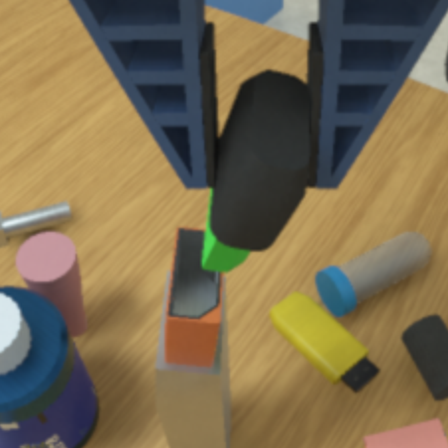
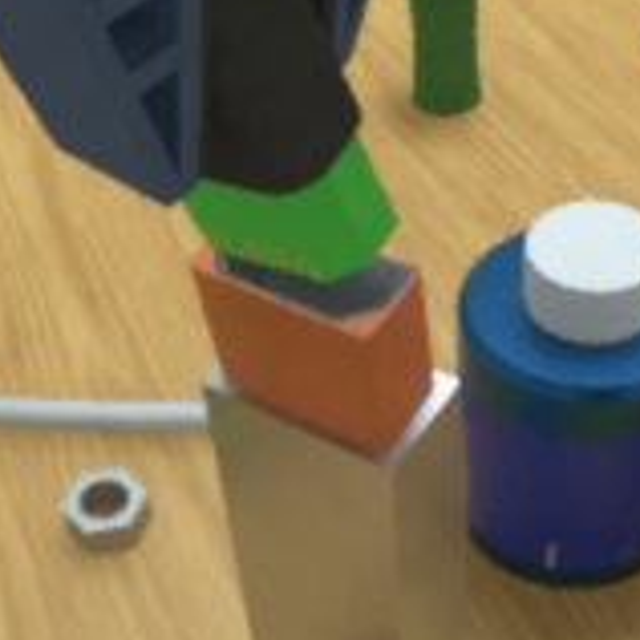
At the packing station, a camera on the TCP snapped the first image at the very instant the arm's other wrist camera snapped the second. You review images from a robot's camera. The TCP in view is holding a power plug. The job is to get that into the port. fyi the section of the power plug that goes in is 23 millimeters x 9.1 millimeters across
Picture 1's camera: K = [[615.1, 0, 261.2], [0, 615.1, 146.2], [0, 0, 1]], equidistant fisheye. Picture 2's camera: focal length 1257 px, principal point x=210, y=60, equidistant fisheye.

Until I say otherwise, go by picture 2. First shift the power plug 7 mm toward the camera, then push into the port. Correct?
No. That move goes the wrong way. Tilt the power plug's rear end 13° right, pivoting on its tip. Move the power plug 7 mm away from the camera. Then guide it straight in.
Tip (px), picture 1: x=226, y=225
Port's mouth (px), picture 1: x=197, y=272
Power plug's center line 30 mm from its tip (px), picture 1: x=267, y=145
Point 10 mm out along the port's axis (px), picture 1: x=199, y=246
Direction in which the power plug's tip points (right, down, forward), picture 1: [-0.29, 0.58, 0.76]
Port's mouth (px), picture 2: x=302, y=266
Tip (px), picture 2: x=291, y=234
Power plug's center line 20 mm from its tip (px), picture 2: x=213, y=100
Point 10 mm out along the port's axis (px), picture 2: x=288, y=204
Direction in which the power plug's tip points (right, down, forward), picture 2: [0.41, 0.73, 0.55]
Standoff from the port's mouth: 12 mm
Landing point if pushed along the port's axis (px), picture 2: x=308, y=310
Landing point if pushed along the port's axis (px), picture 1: x=221, y=258
